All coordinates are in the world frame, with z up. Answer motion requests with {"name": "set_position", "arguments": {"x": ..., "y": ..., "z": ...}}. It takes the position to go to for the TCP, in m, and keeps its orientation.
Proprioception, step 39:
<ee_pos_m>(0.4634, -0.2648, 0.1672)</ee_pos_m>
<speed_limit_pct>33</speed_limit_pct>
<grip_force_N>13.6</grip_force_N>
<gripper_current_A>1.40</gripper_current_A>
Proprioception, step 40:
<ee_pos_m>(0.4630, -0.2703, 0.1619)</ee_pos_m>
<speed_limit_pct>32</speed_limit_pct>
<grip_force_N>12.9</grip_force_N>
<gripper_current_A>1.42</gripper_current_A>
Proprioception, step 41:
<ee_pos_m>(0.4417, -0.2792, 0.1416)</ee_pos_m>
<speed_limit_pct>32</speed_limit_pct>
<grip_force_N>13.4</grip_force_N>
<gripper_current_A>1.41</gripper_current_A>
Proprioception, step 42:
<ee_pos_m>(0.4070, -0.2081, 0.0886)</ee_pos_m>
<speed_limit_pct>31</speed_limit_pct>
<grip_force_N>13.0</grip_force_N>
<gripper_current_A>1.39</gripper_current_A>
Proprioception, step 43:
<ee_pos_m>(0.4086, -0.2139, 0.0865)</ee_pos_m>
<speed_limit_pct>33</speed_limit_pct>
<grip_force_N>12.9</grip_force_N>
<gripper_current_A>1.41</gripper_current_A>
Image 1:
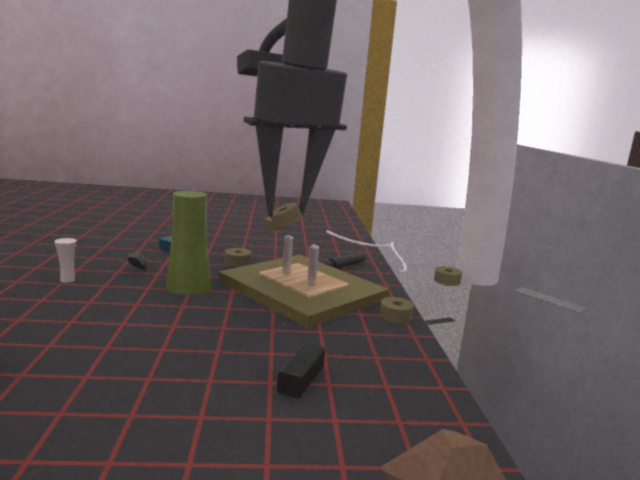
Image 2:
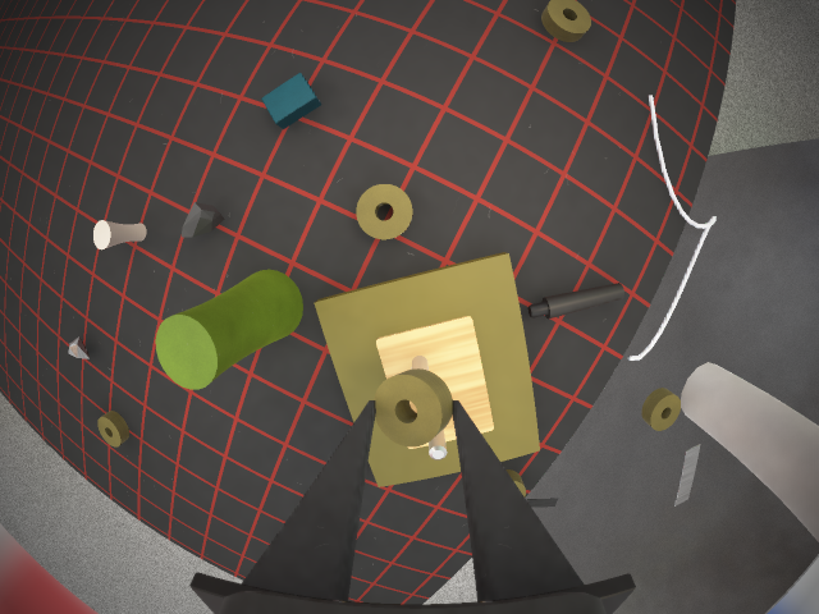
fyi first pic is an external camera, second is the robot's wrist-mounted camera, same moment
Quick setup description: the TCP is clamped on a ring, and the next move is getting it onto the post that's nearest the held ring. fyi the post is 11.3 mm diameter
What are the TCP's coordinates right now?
(0.4086, -0.2139, 0.0865)
